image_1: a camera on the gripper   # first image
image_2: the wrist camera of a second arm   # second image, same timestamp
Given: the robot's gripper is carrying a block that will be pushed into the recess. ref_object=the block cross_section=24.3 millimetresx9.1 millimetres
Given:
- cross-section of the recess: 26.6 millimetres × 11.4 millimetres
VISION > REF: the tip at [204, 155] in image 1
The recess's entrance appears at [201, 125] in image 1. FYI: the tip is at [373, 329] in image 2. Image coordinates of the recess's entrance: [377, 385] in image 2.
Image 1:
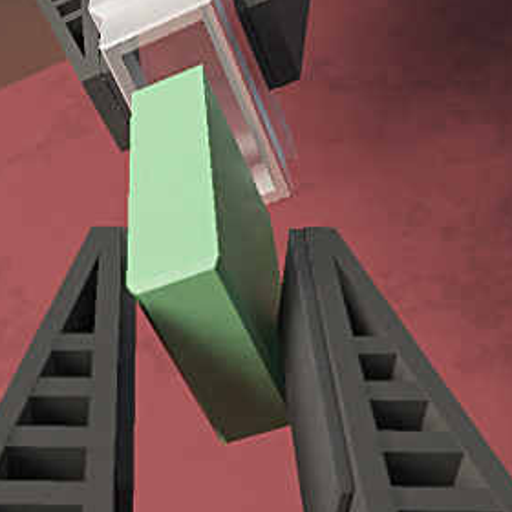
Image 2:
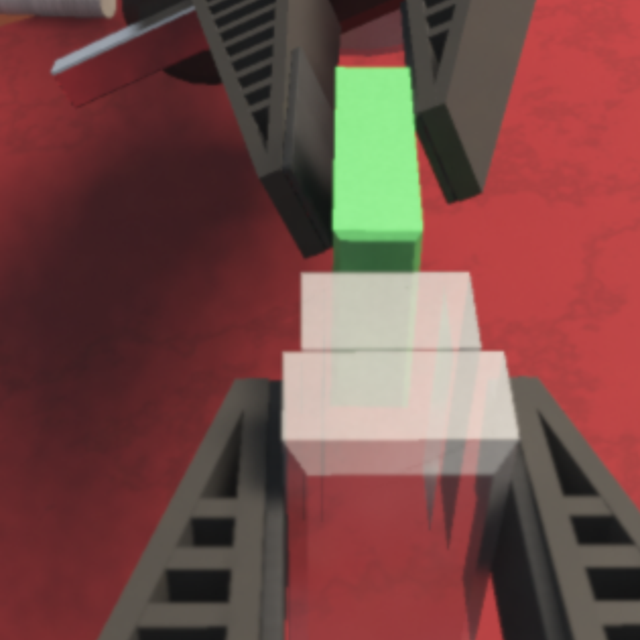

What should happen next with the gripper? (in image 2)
Swing the block's back end 4.9 deg toward the camera, pivoting on its tip. Then guide it straight in.

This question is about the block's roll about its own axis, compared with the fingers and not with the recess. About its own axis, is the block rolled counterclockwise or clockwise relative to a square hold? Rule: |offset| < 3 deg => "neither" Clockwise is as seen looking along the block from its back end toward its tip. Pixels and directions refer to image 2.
counterclockwise
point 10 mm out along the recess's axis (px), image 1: [204, 160]
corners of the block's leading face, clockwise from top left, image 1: [140, 93], [197, 69], [263, 212], [209, 231]
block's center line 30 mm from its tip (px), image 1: [216, 311]
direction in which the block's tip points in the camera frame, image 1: [0.03, -0.66, 0.75]
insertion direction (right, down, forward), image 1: [0.04, -0.60, 0.80]
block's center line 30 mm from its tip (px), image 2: [369, 182]
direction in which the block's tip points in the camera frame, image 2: [-0.03, 0.69, -0.72]
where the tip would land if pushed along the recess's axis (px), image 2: [377, 385]
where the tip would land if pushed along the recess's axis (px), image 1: [201, 126]
